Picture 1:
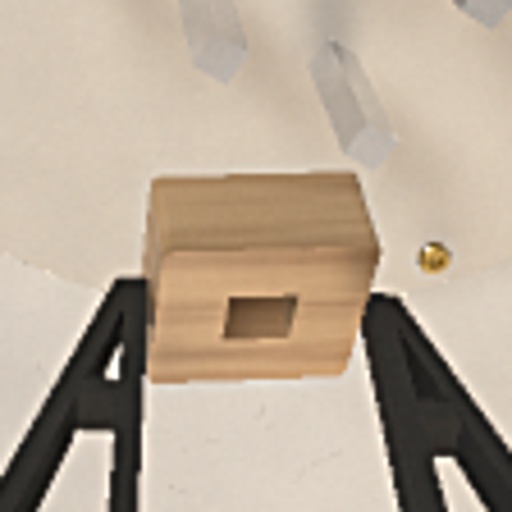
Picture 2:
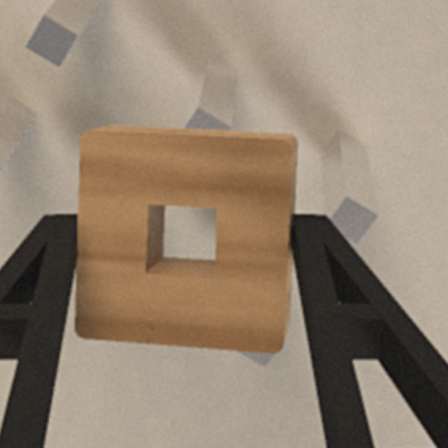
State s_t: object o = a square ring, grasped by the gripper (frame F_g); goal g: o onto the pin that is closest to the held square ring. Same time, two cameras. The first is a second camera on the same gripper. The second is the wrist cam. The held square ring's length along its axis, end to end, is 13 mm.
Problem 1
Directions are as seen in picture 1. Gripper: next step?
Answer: Swing the square ring's tail end 17.0° toward the camera, pivoting on its leading end. Twist it 30.8° clockwise, as seen from its tail end. Shift the square ring 3.4 mm right and 3.3 mm toward the camera. Then guide it straight on.
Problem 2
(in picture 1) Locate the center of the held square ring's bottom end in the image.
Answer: (242, 241)
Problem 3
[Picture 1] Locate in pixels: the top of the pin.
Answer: (221, 59)
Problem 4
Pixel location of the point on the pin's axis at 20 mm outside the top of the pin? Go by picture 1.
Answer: (236, 114)
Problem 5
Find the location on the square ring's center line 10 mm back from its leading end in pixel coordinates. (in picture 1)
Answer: (255, 301)
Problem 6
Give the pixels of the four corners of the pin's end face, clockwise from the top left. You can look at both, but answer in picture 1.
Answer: (216, 33), (250, 53), (226, 85), (192, 65)
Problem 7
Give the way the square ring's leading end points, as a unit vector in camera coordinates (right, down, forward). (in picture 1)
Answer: [-0.07, -0.66, 0.74]
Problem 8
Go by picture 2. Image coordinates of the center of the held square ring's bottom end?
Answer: (196, 227)
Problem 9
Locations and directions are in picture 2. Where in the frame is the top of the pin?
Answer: (204, 132)
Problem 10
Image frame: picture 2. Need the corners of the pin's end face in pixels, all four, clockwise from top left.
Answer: (197, 107), (230, 126), (210, 157), (177, 137)
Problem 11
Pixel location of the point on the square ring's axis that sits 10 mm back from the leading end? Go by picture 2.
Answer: (184, 238)
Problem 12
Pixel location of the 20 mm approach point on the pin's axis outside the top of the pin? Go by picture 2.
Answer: (195, 174)
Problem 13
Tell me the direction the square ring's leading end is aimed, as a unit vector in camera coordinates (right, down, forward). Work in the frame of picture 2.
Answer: [0.16, -0.07, 0.99]
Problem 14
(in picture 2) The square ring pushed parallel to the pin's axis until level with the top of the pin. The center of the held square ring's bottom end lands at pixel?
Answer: (217, 110)
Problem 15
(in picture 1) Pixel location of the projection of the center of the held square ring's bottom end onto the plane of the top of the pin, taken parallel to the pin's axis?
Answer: (205, 81)
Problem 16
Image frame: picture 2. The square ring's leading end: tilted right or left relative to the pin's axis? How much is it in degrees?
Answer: 7.0° right
